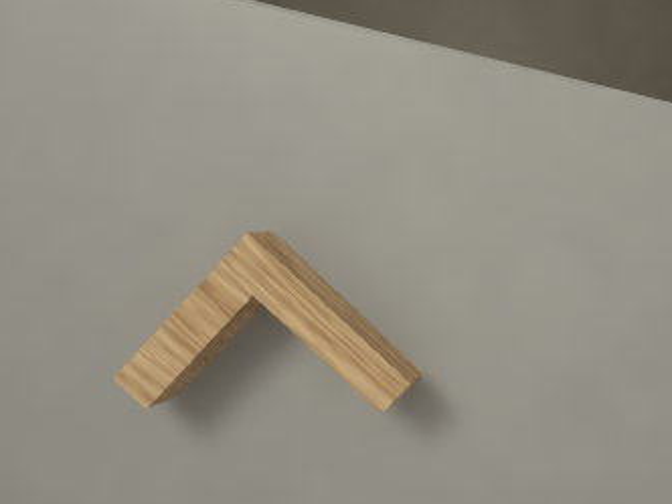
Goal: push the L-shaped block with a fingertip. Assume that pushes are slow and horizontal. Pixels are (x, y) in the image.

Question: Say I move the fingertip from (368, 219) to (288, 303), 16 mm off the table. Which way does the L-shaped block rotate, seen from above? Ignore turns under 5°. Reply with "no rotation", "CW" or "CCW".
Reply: no rotation
